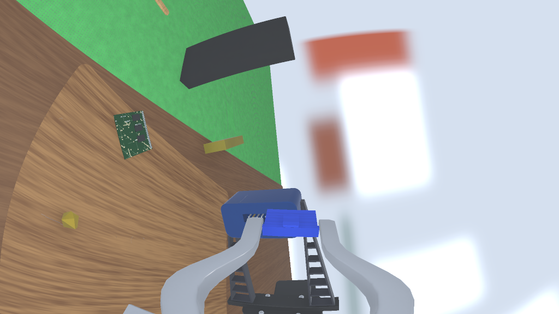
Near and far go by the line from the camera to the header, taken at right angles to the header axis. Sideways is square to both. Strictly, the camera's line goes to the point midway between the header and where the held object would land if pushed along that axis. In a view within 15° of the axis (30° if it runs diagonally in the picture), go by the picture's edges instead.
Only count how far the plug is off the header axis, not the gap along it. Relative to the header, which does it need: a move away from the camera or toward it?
away
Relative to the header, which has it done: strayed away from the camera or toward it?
toward
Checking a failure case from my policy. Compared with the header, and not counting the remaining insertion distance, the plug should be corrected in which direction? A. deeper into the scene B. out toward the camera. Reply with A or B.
A
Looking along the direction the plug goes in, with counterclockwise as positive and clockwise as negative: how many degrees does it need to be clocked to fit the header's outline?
9°
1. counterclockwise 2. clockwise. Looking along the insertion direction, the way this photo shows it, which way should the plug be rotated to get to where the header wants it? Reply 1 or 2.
1
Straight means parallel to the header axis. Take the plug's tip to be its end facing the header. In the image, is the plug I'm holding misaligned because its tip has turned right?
No
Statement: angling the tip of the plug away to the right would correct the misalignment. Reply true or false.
true
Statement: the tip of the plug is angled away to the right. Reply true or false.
false
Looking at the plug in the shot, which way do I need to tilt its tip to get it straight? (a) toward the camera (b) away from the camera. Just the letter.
b
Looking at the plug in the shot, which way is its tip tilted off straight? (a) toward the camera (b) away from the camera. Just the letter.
a
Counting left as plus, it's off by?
-14 mm
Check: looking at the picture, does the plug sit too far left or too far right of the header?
Too far right
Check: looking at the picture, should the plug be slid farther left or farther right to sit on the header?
Farther left
